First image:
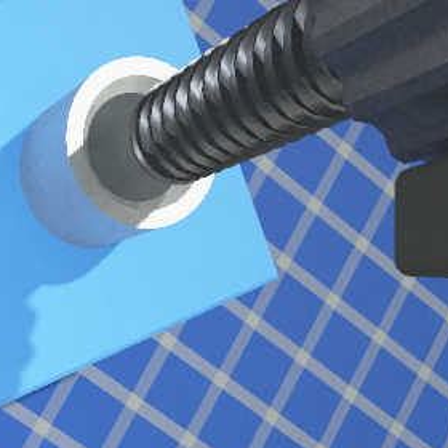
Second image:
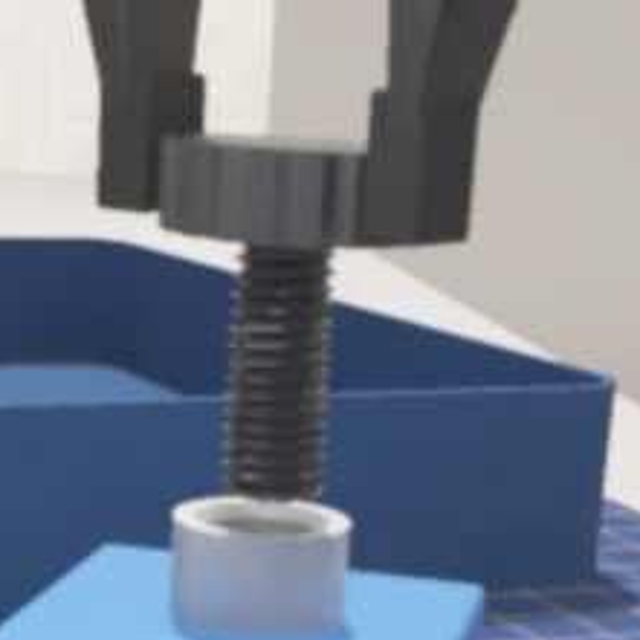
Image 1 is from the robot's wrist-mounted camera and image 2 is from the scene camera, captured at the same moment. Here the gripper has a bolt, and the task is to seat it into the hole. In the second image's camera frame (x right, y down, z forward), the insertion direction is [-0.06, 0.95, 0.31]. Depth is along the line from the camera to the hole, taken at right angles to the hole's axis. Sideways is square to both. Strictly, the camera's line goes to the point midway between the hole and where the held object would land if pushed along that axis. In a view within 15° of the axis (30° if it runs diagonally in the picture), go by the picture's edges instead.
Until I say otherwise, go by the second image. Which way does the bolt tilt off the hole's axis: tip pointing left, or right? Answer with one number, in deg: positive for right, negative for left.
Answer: 0
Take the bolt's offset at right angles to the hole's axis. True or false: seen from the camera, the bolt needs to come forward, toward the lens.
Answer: True
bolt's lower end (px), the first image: (171, 136)
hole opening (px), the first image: (144, 142)
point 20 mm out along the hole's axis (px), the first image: (295, 60)
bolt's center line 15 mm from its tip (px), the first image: (287, 75)
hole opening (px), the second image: (261, 517)
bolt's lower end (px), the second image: (271, 492)
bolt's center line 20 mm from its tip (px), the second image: (282, 318)
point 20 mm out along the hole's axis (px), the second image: (272, 344)
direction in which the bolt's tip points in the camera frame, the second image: [-0.06, 0.95, 0.31]
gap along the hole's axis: 2.8 mm
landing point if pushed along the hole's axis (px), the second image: (270, 516)
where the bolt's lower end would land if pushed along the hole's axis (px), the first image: (154, 144)
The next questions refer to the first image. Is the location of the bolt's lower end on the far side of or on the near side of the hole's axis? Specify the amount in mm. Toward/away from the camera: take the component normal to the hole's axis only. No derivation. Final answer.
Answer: 1.2 mm to the far side
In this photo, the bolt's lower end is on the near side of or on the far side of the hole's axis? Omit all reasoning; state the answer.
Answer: far side
